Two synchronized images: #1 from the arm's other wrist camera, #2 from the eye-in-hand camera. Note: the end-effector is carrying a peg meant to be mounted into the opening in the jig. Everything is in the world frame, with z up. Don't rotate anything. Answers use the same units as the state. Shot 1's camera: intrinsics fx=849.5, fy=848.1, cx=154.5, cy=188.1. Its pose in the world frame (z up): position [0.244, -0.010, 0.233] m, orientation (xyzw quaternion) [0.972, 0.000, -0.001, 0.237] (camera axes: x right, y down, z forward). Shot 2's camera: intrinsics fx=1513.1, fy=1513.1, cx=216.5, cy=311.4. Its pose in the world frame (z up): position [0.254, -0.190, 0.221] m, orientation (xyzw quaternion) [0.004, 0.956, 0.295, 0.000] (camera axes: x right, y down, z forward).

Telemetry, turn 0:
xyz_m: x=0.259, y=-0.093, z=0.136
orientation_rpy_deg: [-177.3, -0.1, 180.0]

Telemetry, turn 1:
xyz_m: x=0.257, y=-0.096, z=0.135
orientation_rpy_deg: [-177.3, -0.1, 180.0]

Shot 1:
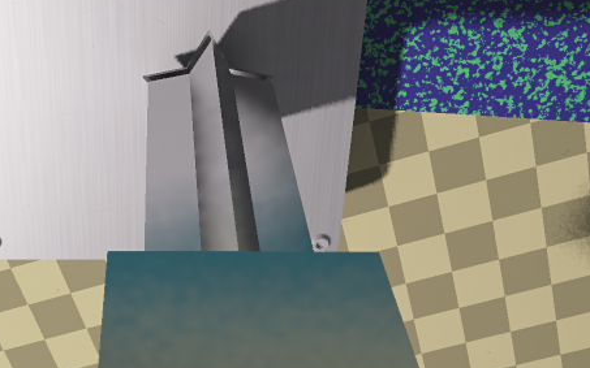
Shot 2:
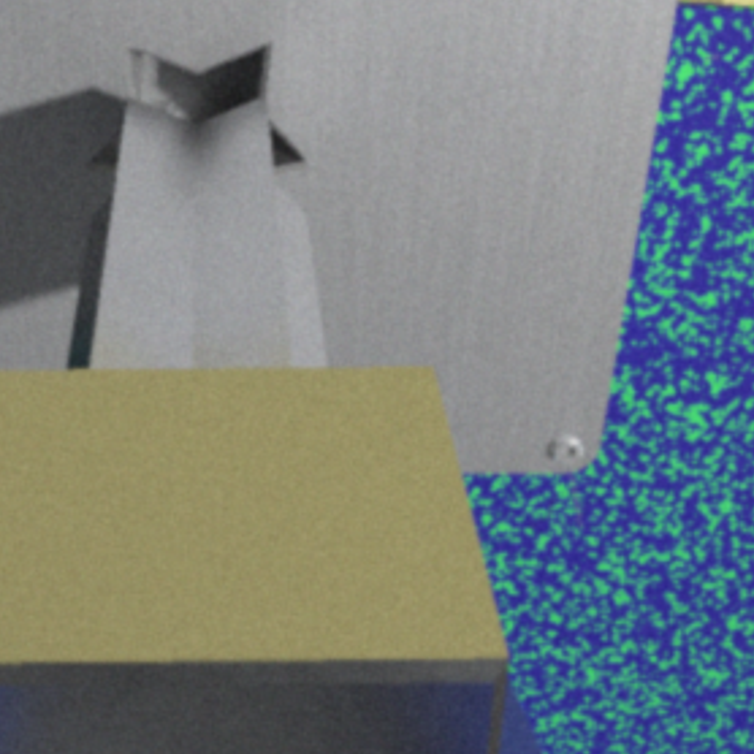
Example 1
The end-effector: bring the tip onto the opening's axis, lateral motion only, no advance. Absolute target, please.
x=0.257, y=-0.099, z=0.135

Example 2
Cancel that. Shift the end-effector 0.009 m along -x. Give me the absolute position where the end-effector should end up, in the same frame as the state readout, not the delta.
x=0.248, y=-0.096, z=0.135

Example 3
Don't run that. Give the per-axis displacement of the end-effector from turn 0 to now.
x=-0.002, y=-0.003, z=-0.001
